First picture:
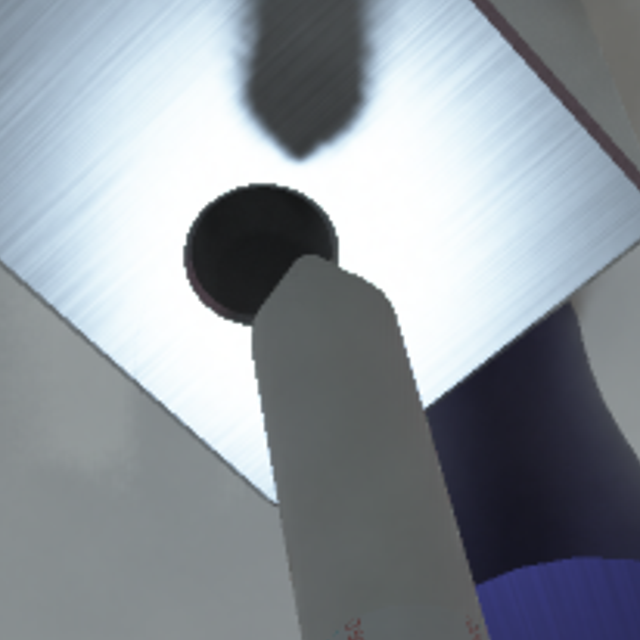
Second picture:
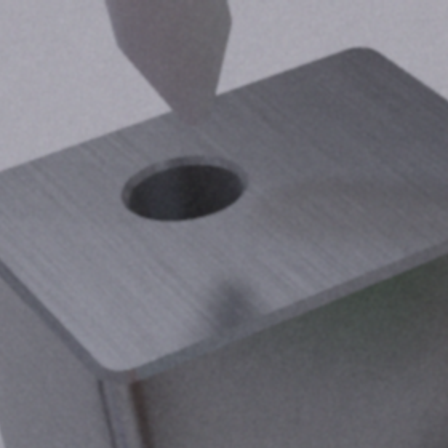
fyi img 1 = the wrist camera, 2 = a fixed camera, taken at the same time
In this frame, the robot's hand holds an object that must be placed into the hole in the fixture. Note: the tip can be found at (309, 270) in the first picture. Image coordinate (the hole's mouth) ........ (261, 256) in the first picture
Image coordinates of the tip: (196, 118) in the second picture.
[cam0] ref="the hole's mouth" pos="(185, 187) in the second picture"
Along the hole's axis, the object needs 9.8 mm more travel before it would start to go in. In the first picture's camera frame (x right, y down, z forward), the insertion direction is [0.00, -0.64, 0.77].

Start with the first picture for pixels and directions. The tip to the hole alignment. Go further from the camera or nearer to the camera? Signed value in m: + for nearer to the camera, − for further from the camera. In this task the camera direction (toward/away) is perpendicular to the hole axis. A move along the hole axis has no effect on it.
-0.004

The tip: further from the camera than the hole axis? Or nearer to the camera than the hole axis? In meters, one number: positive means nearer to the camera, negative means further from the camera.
0.004

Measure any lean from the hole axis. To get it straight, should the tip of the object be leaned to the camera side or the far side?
Lean it 2.2° to the far side.

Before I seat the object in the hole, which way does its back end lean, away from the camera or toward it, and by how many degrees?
Away from the camera, by 2.2 degrees.

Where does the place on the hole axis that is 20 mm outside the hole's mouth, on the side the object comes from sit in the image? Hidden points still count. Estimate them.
(269, 384)

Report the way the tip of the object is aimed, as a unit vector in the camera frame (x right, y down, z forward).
[-0.07, -0.66, 0.74]

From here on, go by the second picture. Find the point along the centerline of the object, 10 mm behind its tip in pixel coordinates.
(173, 27)

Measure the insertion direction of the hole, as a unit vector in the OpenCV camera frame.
[0.03, 0.79, 0.61]

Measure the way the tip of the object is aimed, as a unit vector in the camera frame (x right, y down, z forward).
[0.07, 0.75, 0.66]

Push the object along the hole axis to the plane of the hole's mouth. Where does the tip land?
(212, 206)

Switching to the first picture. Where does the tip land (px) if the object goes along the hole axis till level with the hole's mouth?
(303, 212)

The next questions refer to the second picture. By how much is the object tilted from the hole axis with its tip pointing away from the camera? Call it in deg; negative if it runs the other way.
3.1
